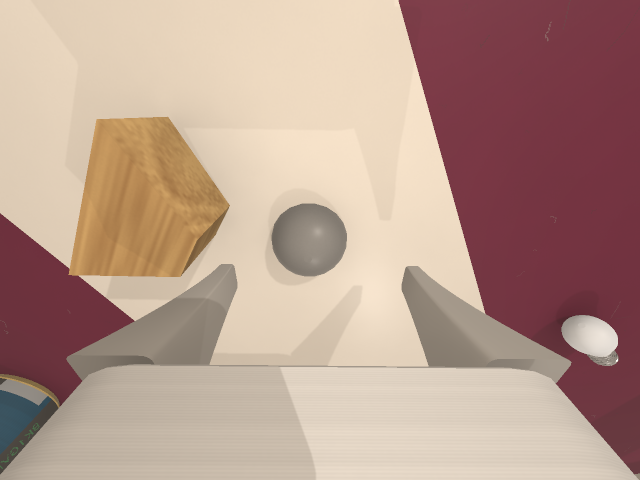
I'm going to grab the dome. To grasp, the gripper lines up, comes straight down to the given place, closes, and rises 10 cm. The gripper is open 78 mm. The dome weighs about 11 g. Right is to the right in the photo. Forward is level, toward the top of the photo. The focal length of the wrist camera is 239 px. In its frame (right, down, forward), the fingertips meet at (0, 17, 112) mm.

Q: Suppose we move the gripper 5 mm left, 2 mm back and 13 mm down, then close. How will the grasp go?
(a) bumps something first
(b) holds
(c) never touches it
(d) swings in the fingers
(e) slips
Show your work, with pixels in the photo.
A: Open fingertips: (234, 262) and (384, 264)
Their height above the table: 13 mm
Way in: clear.
The fingers overlap it by 8 mm from their tips.
They meet a corner or a slope.
That's too steep for friction to hold.
Answer: e
